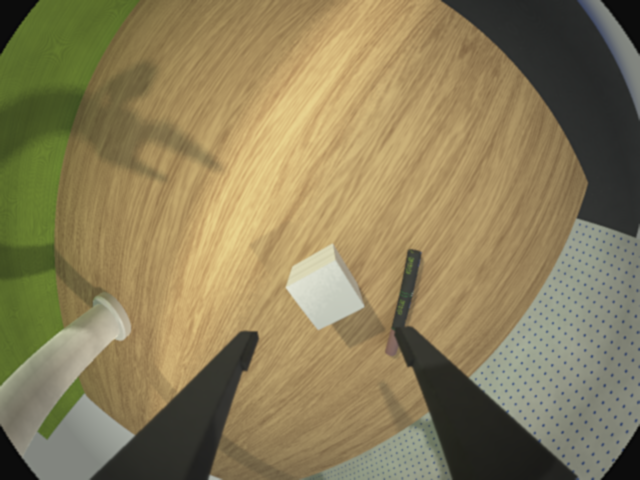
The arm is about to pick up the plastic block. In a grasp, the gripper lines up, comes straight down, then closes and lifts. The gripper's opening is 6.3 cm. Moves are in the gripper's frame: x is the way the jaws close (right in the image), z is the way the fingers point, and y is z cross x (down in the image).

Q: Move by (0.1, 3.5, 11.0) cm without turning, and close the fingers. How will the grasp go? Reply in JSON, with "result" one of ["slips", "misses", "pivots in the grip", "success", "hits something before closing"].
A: {"result": "success"}

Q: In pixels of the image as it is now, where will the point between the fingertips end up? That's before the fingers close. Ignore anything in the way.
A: (326, 290)

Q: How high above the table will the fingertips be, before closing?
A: 3.6 cm

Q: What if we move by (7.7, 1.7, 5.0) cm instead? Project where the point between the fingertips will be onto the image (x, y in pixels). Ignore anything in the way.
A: (431, 300)

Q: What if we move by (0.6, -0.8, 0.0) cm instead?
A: (339, 321)

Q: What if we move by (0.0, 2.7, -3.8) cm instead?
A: (328, 438)

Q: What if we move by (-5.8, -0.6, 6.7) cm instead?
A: (244, 269)
